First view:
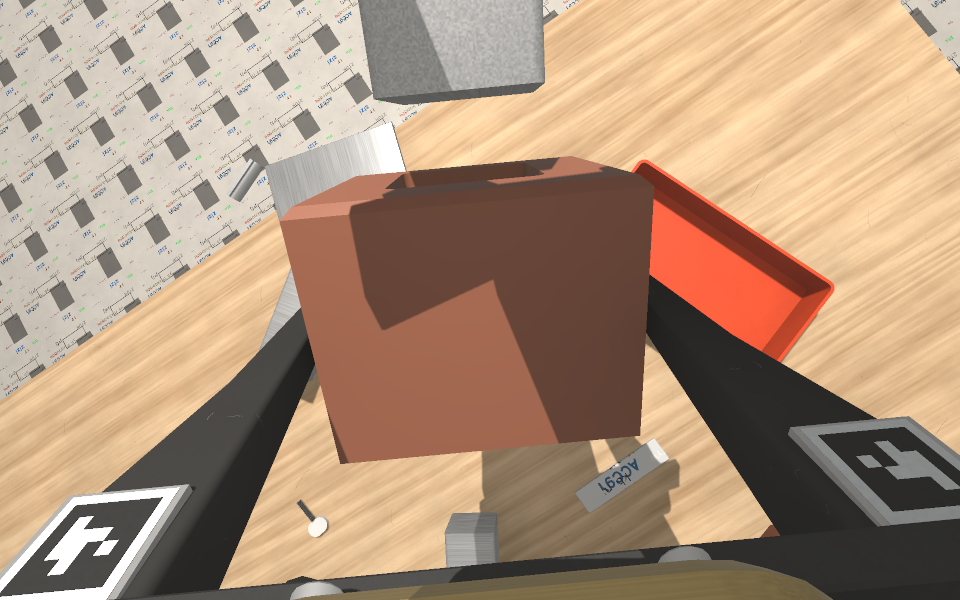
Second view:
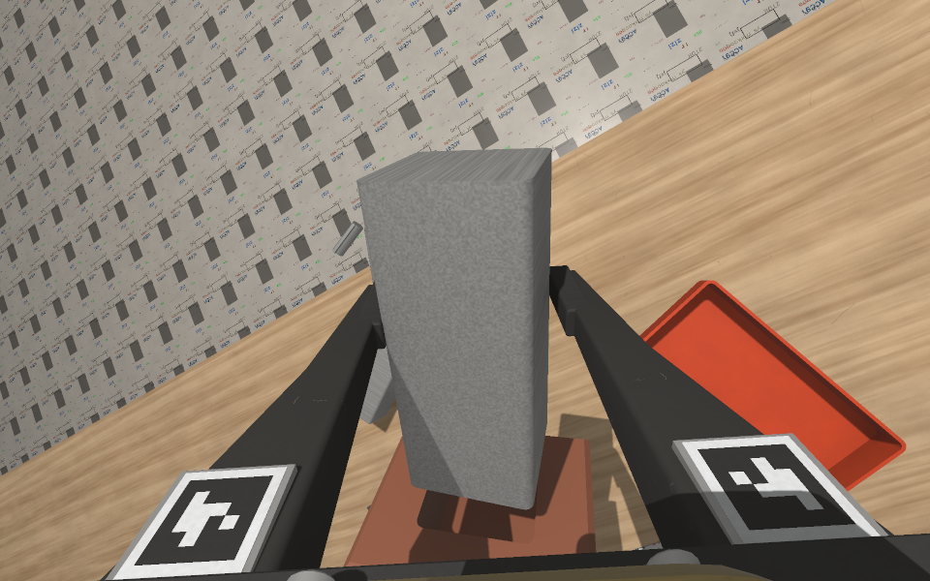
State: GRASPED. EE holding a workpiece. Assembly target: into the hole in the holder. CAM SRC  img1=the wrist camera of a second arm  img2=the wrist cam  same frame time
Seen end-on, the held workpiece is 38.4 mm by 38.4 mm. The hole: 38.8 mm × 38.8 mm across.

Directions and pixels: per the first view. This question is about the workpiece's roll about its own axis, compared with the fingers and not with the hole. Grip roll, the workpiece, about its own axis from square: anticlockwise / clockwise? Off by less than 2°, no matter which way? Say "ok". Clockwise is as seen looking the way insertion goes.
Clockwise
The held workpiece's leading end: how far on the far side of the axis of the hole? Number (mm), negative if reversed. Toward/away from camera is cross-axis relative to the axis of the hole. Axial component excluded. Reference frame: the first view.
-1.9
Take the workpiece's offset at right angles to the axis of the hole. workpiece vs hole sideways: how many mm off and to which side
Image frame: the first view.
1.7 mm, right
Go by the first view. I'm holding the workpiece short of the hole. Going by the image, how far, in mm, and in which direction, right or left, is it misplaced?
1.7 mm, right
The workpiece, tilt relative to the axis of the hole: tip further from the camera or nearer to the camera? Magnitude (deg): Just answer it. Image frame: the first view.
0°
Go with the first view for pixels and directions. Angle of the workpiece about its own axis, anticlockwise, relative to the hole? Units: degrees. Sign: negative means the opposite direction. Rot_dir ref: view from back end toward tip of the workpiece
-4
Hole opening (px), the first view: (464, 174)
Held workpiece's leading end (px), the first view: (463, 95)
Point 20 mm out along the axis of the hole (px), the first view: (456, 95)
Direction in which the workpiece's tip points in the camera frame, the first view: [0.09, 0.93, 0.37]
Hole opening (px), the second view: (482, 484)
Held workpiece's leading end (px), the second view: (483, 449)
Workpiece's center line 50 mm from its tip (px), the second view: (474, 320)
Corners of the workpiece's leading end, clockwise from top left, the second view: (446, 403), (548, 417), (532, 511), (408, 485)
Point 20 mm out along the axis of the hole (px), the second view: (479, 443)
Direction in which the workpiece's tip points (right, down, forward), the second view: [0.07, 0.89, 0.44]
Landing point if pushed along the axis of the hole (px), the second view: (486, 489)
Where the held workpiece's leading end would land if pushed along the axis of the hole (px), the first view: (470, 174)
